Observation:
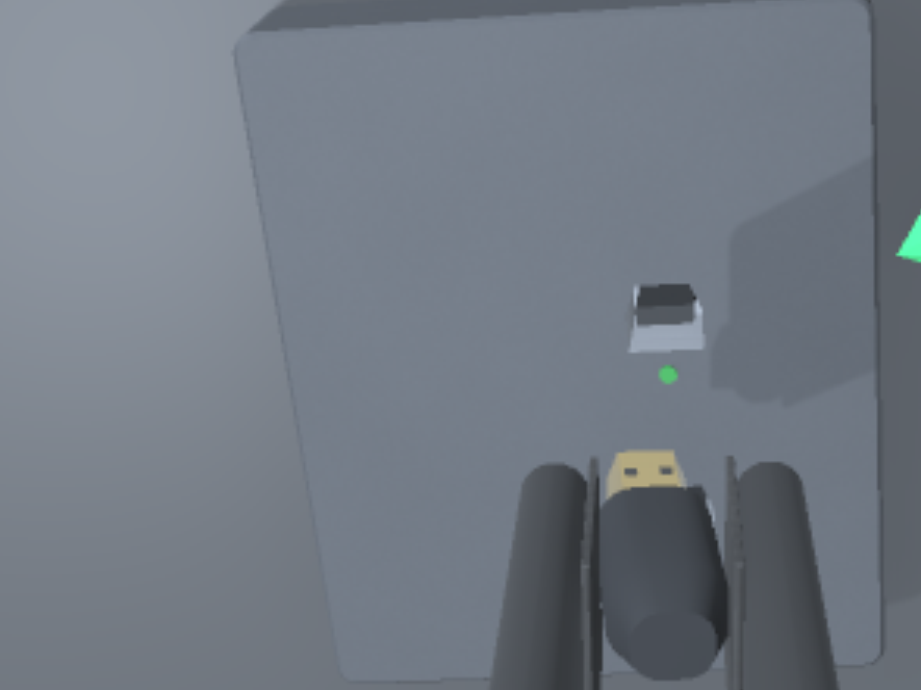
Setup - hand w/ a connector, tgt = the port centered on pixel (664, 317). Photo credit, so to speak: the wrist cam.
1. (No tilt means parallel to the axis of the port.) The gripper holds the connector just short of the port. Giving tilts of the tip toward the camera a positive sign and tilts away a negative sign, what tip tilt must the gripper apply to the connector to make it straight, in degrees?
+3°

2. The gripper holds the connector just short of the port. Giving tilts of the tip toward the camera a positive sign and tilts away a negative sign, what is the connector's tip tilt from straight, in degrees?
-3°

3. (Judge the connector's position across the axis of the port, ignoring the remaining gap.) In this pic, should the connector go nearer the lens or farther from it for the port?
Nearer

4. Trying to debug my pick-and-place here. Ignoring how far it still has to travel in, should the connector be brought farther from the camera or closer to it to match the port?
Closer

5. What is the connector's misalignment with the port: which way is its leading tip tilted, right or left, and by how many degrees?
Left, 6 degrees

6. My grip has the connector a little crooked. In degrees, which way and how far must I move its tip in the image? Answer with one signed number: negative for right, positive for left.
-6°
